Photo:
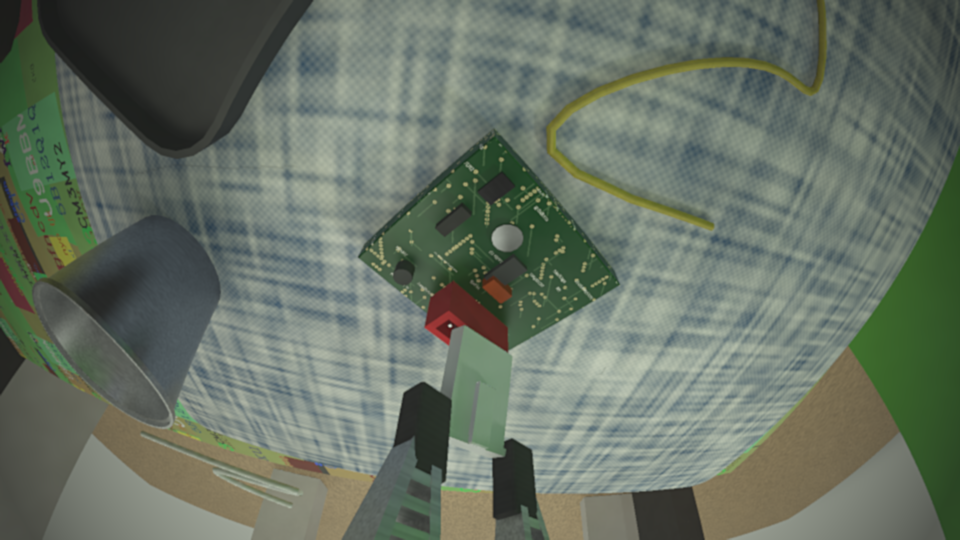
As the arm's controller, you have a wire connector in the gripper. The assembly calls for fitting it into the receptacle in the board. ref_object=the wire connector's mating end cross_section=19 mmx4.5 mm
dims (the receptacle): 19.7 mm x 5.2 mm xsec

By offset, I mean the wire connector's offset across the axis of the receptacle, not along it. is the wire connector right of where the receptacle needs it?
yes

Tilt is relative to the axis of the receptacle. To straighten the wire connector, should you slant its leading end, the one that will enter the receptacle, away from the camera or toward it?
away

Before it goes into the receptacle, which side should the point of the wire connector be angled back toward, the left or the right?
It should be angled back toward the left.

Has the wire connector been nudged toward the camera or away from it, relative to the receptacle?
Toward it

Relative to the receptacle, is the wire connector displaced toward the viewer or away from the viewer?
Toward the viewer

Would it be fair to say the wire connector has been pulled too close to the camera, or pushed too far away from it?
pulled
